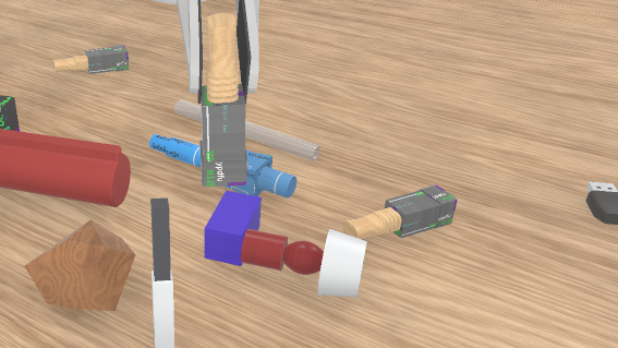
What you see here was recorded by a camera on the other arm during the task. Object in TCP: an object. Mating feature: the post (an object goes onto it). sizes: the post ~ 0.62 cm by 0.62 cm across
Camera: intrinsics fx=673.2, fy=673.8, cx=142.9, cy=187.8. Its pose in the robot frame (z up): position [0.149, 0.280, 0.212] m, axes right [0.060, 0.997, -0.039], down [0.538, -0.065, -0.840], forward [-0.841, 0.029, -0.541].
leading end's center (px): (223, 174)
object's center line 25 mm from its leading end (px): (222, 113)
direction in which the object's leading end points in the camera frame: [0.08, 0.82, 0.56]
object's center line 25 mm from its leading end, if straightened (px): (224, 112)
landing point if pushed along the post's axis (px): (222, 183)
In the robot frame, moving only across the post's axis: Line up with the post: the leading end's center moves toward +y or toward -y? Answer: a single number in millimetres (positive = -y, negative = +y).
+24.1
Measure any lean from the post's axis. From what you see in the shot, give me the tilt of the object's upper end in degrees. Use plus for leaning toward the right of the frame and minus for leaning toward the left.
-2°
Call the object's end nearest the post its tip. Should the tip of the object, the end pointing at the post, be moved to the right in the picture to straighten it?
No
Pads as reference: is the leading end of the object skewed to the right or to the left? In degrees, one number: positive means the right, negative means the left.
+3
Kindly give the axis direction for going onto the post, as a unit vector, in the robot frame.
[0.00, 0.00, -1.00]
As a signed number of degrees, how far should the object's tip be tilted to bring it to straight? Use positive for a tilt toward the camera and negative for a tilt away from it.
+2°
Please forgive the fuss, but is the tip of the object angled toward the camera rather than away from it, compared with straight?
No
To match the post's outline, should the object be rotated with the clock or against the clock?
against
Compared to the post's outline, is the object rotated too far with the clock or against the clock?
with
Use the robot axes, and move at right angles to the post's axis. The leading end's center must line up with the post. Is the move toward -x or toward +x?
+x
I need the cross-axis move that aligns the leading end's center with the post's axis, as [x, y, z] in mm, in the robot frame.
[10.0, -24.1, 0.0]
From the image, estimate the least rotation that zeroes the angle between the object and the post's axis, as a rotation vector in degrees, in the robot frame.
[-2, -1, 0]
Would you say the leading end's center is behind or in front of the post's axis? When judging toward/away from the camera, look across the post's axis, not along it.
behind
